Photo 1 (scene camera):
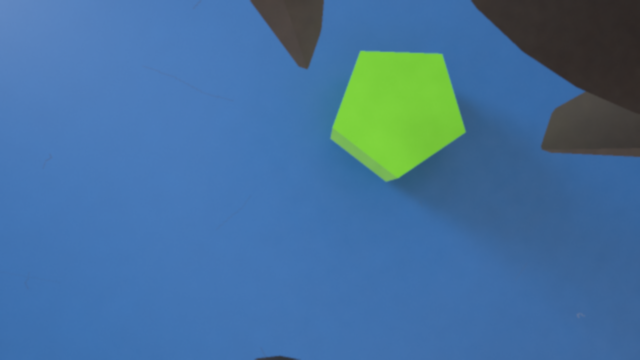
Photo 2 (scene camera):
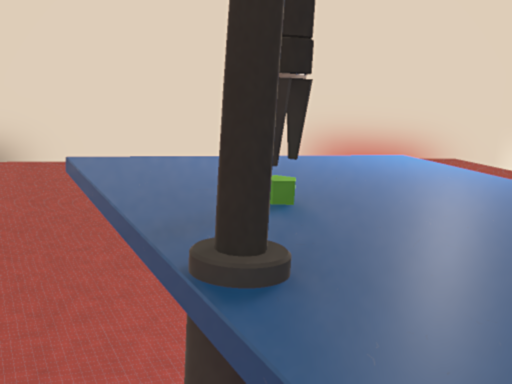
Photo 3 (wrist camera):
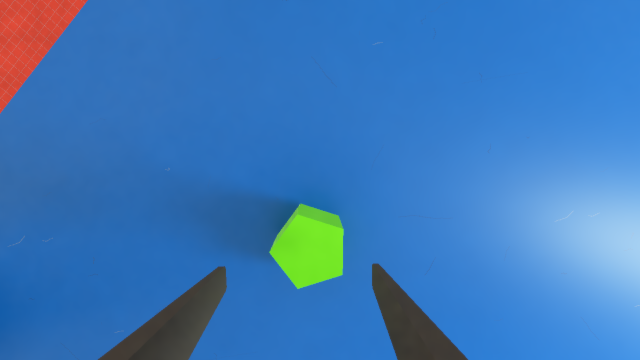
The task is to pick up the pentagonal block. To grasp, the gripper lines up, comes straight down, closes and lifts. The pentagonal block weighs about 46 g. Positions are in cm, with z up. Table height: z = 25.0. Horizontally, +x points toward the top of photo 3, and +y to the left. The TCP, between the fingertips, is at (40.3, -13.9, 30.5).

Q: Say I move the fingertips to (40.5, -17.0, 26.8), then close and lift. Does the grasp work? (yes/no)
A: no

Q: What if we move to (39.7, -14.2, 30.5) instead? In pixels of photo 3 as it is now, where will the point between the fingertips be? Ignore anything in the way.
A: (304, 284)

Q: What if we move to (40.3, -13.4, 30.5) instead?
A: (290, 275)
